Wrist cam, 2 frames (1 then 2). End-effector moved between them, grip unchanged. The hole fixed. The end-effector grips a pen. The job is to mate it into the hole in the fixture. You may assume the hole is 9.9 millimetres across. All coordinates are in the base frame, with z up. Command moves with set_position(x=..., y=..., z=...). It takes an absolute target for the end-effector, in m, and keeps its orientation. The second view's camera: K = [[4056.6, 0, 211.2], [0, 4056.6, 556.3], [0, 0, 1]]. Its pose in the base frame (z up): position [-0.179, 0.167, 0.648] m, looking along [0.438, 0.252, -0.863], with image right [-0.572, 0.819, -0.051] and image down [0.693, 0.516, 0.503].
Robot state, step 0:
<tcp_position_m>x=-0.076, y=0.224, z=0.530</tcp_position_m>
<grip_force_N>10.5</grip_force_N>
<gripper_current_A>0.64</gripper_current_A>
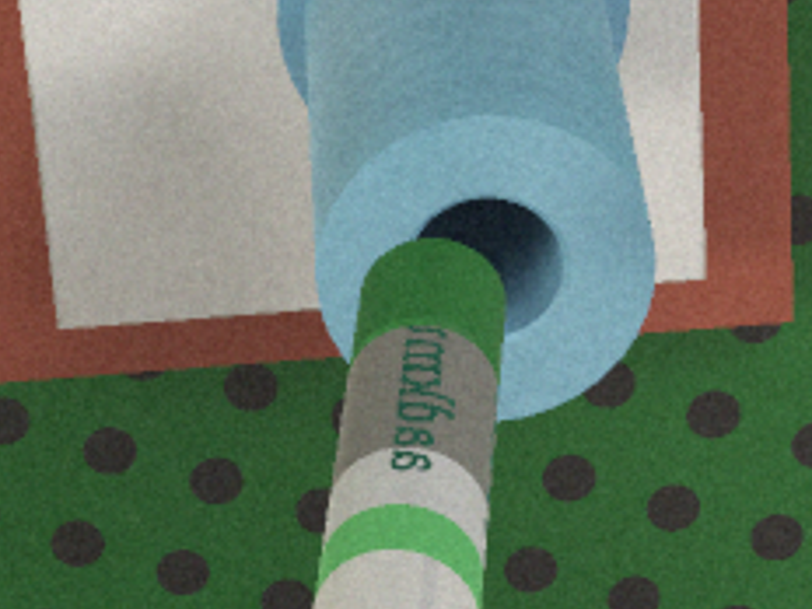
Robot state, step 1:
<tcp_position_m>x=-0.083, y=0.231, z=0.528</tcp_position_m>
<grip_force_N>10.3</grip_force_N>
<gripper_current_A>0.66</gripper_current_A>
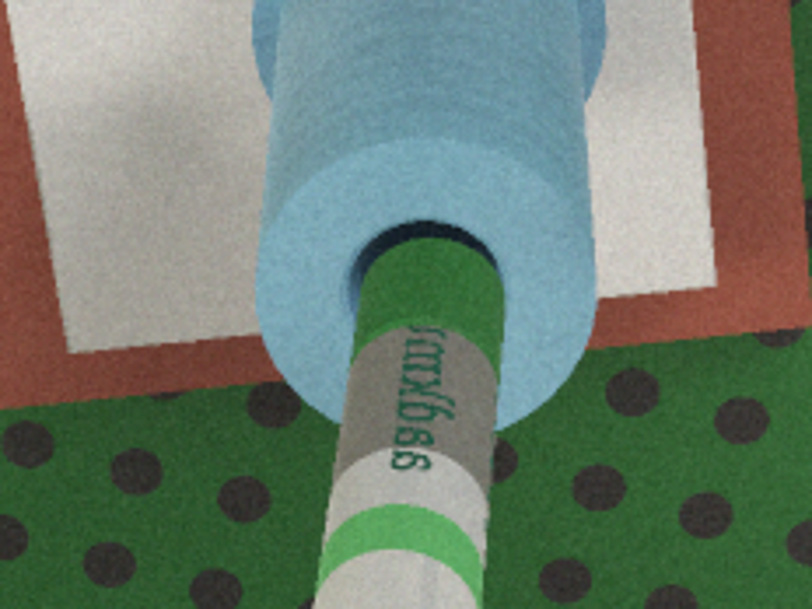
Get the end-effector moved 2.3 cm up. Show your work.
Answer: Now at x=-0.083, y=0.231, z=0.528
Move by x=0.000, y=0.000, z=0.023
x: -0.083 + 0.000 = -0.083
y: 0.231 + 0.000 = 0.231
z: 0.528 + 0.023 = 0.551
Final answer: set_position(x=-0.083, y=0.231, z=0.551)
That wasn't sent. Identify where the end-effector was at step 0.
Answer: x=-0.076, y=0.224, z=0.530
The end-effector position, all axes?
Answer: x=-0.083, y=0.231, z=0.528
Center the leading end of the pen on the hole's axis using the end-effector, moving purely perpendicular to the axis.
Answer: set_position(x=-0.079, y=0.233, z=0.528)
